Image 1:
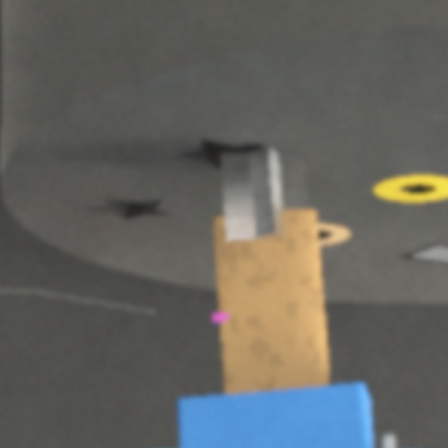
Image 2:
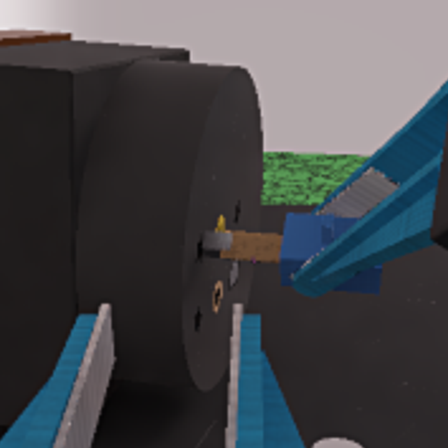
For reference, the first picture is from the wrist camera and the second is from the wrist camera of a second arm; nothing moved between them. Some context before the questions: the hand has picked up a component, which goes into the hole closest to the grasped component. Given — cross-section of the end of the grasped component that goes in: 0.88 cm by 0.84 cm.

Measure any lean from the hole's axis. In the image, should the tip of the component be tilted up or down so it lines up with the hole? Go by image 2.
up
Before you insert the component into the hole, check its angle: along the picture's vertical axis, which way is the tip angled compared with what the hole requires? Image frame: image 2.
Down
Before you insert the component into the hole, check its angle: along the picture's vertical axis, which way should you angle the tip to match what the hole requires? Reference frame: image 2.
Up
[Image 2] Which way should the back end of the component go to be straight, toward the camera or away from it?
Toward the camera, by 3°.
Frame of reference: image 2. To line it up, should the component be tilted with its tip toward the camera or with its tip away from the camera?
Tilt it 3° with its tip away from the camera.
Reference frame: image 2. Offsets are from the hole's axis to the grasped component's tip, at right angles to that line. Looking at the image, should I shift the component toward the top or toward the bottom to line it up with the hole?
Shift it toward the bottom of the image.
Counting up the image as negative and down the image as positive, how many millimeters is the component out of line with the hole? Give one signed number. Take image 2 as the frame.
-2.5 mm
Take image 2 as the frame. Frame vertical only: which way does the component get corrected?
Toward the bottom
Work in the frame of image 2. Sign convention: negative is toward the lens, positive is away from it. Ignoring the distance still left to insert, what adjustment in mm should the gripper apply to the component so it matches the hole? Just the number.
-2.5
